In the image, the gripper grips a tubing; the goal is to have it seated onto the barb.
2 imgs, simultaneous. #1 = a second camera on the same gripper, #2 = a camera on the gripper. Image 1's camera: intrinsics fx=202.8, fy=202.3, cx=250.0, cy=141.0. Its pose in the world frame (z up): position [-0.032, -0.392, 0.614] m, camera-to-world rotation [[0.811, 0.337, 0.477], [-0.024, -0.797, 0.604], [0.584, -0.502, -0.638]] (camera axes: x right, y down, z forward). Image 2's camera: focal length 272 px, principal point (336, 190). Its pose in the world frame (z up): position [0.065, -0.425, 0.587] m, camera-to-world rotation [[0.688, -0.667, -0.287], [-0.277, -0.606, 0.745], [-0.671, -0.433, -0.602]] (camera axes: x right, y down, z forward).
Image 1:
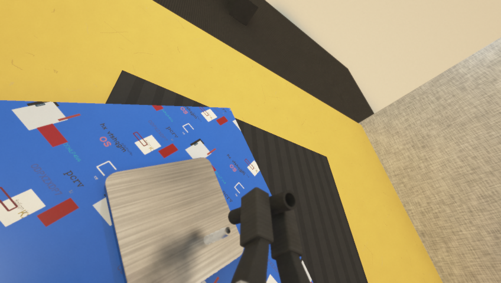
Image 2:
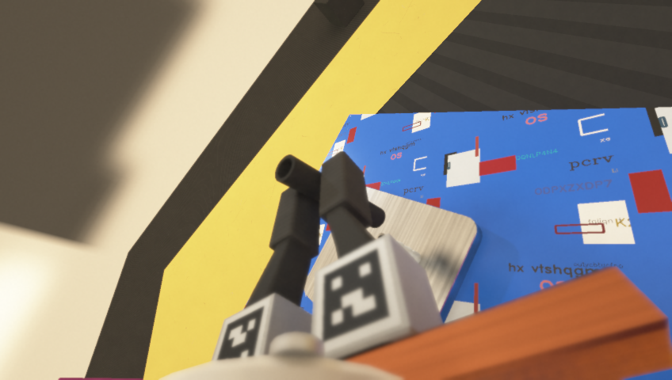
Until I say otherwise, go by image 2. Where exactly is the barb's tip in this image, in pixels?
(380, 238)

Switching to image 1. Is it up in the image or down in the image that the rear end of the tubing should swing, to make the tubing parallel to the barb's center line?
Up

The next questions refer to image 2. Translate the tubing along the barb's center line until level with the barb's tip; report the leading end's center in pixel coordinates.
(378, 218)

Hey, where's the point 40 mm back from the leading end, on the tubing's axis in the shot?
(307, 180)

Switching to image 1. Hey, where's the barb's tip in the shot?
(228, 231)

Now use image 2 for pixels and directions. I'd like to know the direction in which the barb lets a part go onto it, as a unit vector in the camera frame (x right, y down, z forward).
[0.67, 0.43, 0.60]

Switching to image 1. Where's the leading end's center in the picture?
(234, 217)

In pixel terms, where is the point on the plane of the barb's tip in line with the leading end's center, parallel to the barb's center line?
(233, 217)

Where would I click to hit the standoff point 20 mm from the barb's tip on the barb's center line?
(247, 223)

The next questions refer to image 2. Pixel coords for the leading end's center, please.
(376, 218)

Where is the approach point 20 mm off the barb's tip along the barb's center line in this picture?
(348, 220)

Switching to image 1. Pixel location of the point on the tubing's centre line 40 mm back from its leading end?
(276, 203)

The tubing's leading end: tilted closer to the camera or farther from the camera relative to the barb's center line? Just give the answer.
Farther

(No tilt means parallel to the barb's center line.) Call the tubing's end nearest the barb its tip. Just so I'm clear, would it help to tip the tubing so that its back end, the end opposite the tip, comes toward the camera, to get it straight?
No

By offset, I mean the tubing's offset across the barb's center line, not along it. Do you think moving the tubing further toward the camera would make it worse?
No

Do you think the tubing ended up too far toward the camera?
No
